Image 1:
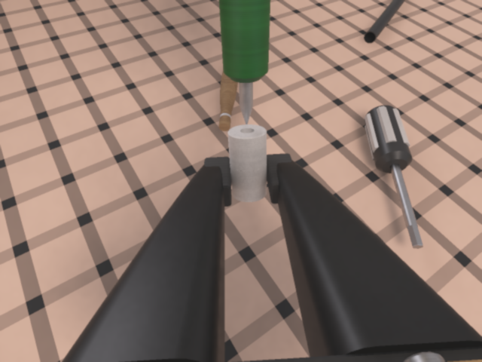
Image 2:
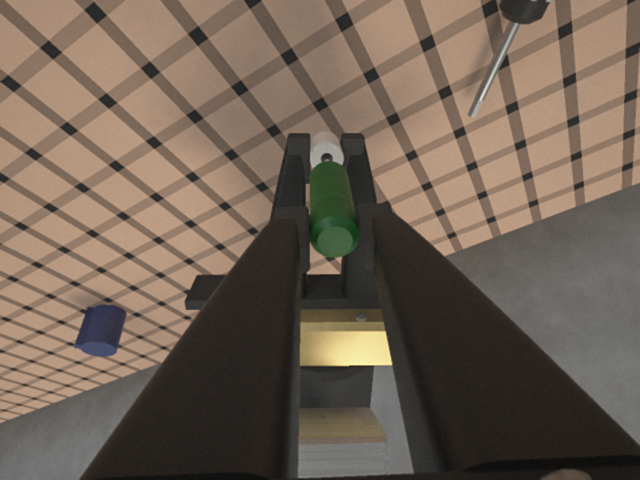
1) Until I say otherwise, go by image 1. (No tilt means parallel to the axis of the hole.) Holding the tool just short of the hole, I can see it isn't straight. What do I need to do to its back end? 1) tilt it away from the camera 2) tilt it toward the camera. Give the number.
1
